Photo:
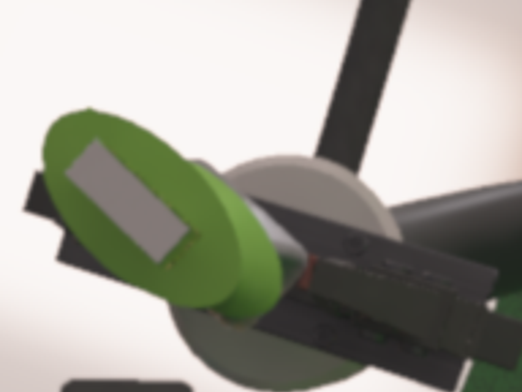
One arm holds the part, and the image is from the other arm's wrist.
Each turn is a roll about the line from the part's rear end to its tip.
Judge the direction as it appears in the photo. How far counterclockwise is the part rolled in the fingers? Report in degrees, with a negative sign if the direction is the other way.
-25
